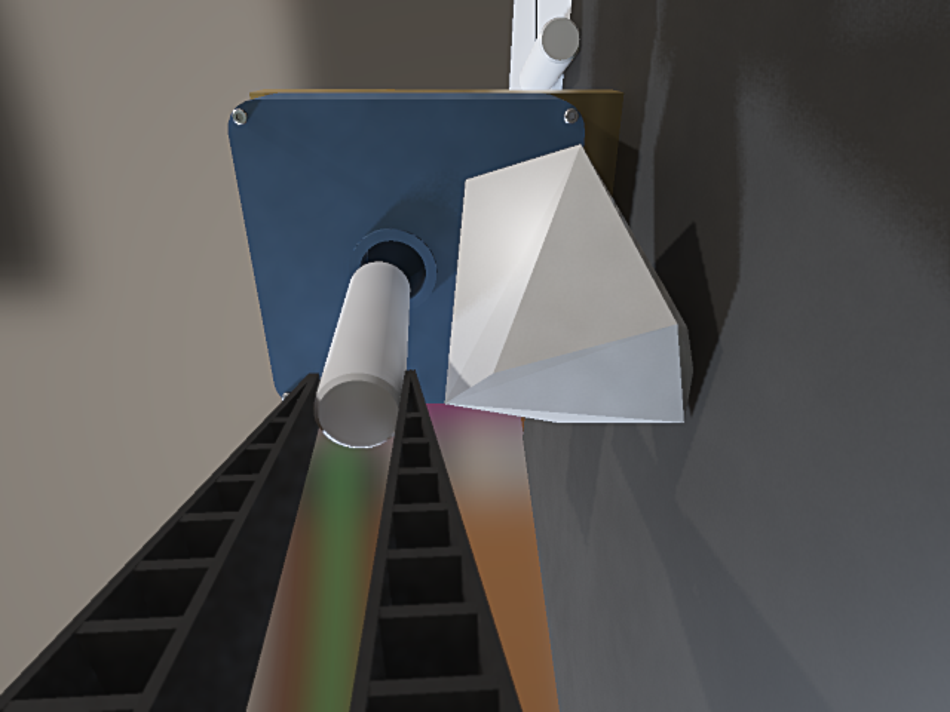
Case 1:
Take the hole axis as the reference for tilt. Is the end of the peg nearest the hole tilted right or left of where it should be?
left

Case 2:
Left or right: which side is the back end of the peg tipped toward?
Right

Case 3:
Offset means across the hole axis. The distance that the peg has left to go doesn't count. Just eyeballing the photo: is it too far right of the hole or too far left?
It's too far left.

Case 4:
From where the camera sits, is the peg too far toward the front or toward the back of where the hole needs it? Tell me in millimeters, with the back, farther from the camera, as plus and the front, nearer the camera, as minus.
+3.3 mm

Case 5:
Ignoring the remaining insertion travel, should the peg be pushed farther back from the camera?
No.

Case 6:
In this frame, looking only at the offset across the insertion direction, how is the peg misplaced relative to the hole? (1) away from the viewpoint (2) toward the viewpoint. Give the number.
1
